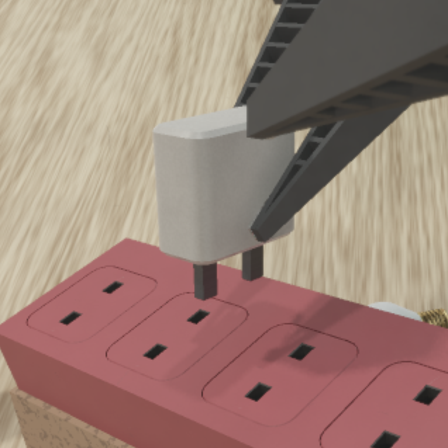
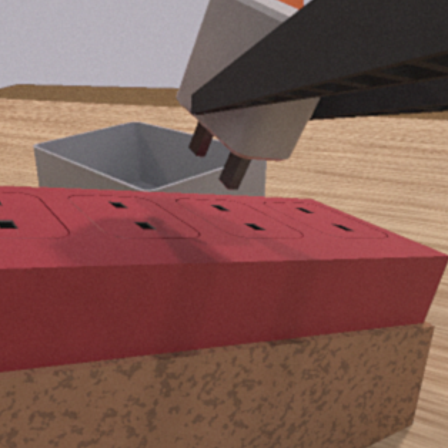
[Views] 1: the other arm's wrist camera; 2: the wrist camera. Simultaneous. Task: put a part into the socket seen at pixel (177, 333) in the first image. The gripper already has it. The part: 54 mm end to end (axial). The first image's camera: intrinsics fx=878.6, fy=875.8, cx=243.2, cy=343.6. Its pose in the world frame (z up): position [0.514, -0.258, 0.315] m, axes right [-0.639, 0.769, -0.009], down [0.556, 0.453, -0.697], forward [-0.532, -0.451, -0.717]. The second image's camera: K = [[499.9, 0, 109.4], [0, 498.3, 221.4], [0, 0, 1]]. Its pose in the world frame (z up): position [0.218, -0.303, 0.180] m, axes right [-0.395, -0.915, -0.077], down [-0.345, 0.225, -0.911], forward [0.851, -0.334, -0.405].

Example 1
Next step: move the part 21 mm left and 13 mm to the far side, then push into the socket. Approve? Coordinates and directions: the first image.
Not yet. Swing the part's back end 13° left and 10° to the near side, pivoting on its tip. Then make that move, and guide it straight in.
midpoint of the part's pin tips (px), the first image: (230, 287)
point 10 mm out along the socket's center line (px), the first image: (170, 310)
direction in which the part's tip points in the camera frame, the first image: [0.02, 0.91, 0.42]
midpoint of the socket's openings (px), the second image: (236, 216)
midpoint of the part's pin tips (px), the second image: (211, 168)
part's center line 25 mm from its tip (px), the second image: (239, 100)
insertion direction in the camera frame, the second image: [-0.16, 0.94, 0.31]
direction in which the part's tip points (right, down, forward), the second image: [-0.25, 0.81, 0.53]
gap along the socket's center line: 20 mm
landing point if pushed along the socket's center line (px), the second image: (198, 223)
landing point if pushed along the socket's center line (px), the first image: (242, 337)
